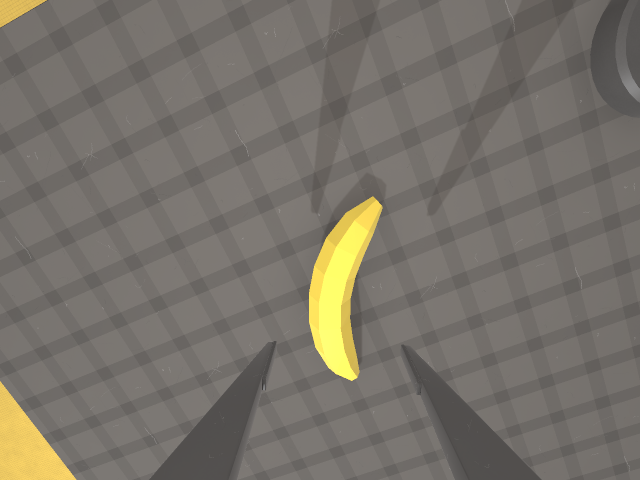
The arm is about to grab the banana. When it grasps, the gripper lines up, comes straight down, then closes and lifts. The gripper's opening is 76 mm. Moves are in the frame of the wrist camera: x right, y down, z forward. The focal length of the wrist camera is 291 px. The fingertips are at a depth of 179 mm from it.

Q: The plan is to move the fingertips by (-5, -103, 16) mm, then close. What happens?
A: The fingers miss it, and close on air.

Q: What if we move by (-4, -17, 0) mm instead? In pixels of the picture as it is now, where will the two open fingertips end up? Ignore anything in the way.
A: (271, 319) and (394, 322)

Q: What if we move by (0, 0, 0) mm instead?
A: (276, 345) and (400, 348)

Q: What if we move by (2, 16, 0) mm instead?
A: (280, 372) and (404, 375)

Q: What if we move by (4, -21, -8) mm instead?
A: (282, 315) and (411, 318)
